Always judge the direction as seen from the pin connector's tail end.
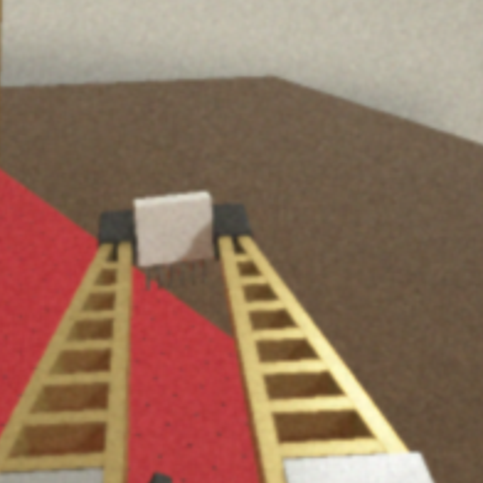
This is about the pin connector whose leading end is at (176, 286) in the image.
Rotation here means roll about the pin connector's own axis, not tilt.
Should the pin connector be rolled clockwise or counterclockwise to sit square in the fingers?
Clockwise
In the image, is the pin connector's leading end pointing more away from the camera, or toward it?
Away
